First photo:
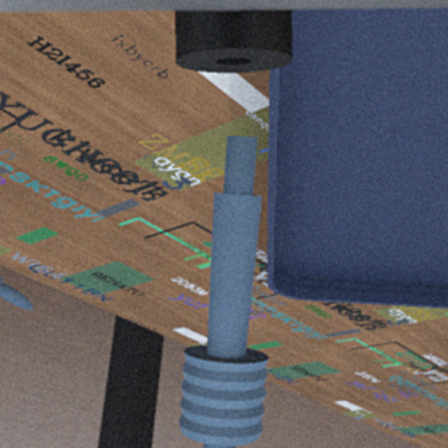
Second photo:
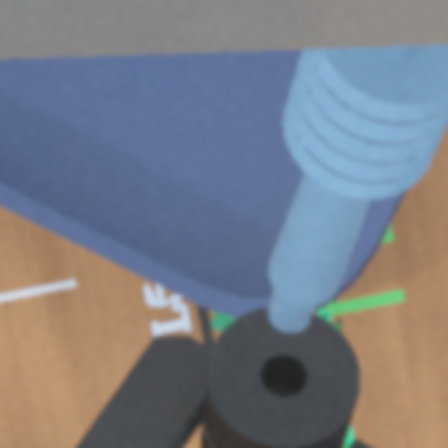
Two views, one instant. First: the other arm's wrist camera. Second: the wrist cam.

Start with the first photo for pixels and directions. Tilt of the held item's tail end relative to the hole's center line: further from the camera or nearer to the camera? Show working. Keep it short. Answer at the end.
If it were straight, the held item would be seen about 83° from end-on
It's seen about 87° from end-on
Its tail end leans 87 - 83 = 4° further from the camera, so its tip points nearer to the camera
Answer: Further

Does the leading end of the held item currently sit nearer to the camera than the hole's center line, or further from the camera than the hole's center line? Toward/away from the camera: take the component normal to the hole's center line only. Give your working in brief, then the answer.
The first photo: tip at [242, 137], hole at [233, 61]
The second photo: tip at [288, 314], hole at [283, 375]
Let g be the gap along the axis, d the offset away from the first photo's camera, and s the offset to the right in the first photo
s ≈ 1.0 mm
In the first photo it looks 8.7 mm out along the axis: 0.98 g + 0.2 d = 8.7
In the second photo it looks 5.1 mm out along the axis: 0.44 g + 0.85 d + 0.29 s = 5.1
Solving: g = 8.6 mm, d = 1.2 mm
Answer: Further

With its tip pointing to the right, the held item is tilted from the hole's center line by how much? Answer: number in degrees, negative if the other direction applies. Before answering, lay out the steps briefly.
Tip at [242, 137]
30 mm back along its center line: [224, 381]
If it were straight, that would be at [243, 385]
The difference has a component of 20.0 px to the left
At about 8.13 px/mm, that's 20.0 / 8.13 = 2.5 mm
Its tail end leans asin(2.5 / 30) = 5° that way, so its tip points to the right
Answer: +5
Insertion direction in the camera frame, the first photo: [-0.01, -1.00, -0.07]
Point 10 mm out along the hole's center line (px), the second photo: [293, 322]
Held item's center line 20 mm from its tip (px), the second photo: [339, 182]
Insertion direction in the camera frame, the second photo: [-0.10, 0.28, 0.95]
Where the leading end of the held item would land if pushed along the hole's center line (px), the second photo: [280, 360]
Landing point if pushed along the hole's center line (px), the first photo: [241, 63]

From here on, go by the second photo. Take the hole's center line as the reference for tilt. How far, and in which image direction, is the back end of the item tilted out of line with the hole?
6° to the right

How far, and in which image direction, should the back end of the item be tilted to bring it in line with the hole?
6° to the left
